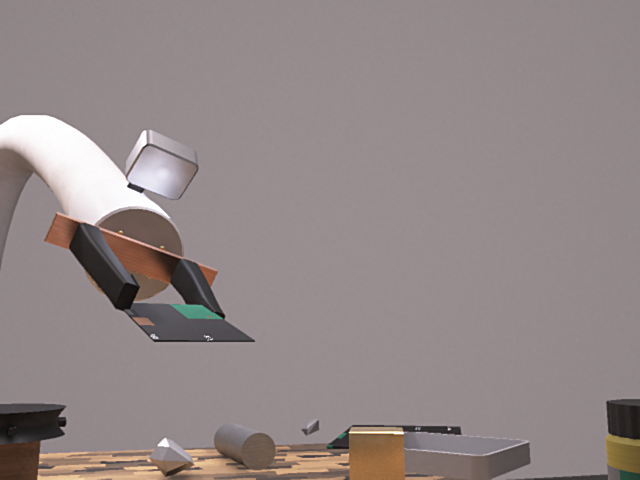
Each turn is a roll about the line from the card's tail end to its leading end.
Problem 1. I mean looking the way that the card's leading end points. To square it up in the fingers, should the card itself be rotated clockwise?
no
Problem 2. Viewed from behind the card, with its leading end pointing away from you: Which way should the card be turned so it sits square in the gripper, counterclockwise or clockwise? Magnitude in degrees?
16 deg counterclockwise
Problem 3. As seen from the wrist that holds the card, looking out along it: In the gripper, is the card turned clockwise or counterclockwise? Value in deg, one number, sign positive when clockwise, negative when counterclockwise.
16
